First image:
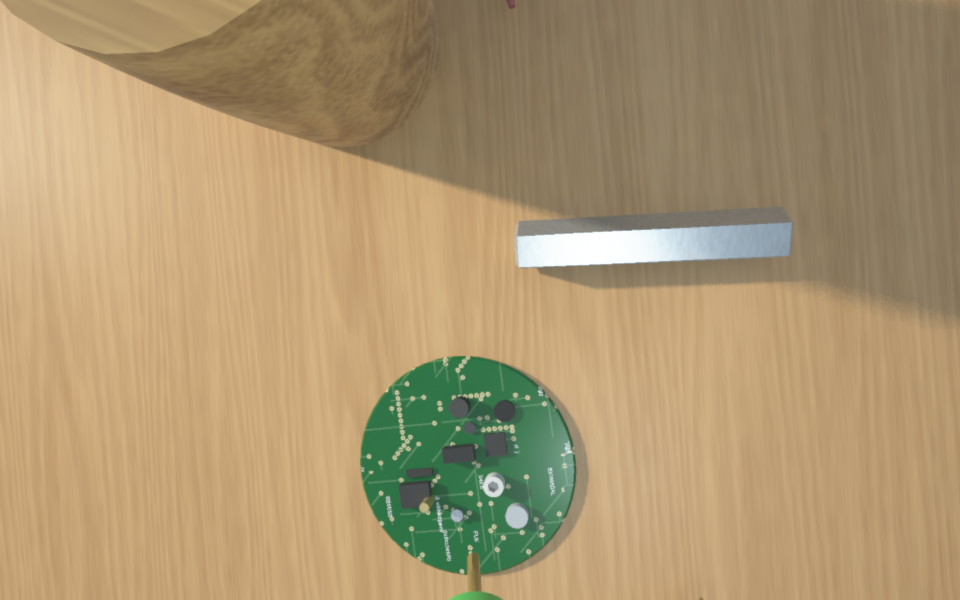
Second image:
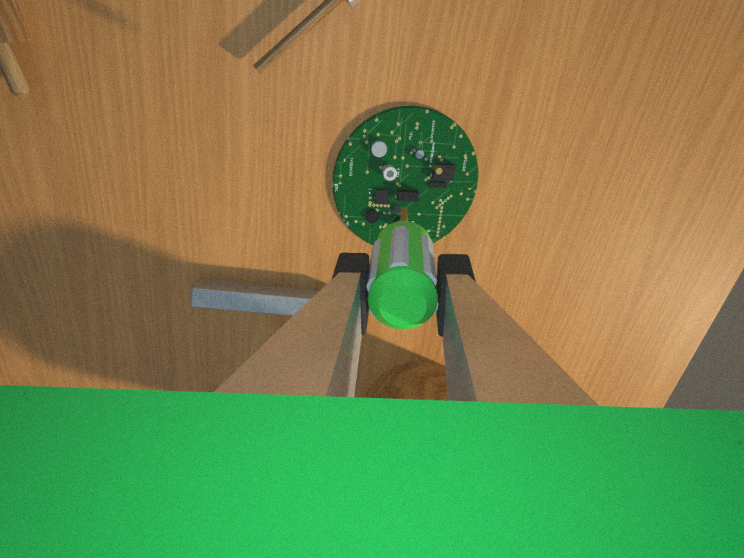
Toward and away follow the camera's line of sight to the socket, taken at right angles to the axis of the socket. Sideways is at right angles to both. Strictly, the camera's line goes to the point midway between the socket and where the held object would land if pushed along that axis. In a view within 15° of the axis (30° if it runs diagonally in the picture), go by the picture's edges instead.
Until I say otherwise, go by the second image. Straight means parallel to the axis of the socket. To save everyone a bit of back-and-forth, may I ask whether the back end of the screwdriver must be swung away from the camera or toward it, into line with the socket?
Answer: Away

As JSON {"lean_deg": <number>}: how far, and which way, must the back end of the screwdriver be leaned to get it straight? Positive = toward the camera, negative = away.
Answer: {"lean_deg": -5.3}

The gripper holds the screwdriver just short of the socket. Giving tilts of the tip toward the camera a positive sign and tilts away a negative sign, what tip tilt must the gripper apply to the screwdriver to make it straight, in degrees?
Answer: +5.3°

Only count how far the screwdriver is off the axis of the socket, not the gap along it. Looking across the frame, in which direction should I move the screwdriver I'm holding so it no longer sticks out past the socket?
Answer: To the right.

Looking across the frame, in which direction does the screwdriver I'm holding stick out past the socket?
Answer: To the left.

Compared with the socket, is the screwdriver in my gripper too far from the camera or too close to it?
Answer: It's too close to the camera.

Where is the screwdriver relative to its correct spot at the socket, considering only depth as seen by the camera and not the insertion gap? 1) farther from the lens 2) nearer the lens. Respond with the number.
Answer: 2

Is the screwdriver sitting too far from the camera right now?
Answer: No

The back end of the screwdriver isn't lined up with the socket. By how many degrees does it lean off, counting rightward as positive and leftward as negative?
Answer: -8.8°
